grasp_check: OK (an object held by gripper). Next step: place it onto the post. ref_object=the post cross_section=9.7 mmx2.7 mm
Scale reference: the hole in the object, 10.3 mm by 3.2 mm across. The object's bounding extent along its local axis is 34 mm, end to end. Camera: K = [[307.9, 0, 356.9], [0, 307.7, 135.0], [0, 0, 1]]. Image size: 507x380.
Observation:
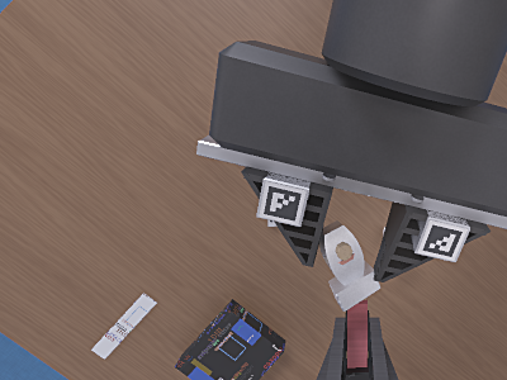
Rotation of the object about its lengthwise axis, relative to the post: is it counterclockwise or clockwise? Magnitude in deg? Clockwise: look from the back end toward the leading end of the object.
22° counterclockwise
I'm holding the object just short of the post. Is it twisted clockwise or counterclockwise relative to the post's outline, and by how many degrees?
Counterclockwise, 22 degrees.
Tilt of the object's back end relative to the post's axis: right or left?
left
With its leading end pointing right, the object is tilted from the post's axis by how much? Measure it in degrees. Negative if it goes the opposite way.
21
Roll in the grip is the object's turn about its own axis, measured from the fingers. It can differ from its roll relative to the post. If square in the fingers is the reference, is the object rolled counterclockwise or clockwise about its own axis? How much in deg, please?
21° counterclockwise
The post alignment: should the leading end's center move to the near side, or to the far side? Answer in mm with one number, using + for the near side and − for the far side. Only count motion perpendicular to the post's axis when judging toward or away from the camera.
-4.2
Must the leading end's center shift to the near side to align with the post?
no
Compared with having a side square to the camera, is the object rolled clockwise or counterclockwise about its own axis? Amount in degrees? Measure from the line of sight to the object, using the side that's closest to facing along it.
9° counterclockwise
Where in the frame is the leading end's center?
(358, 293)
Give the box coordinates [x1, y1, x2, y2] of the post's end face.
[347, 299, 367, 304]
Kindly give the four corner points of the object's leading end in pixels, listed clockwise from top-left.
(335, 298), (370, 276), (381, 288), (343, 312)
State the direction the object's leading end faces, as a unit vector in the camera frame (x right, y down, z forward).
[0.35, 0.93, 0.15]
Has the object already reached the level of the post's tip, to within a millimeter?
no
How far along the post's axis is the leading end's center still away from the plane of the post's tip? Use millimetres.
7.7 mm
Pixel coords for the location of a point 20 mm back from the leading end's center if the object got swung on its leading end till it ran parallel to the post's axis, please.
(358, 253)
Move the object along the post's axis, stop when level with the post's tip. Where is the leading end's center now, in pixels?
(357, 308)
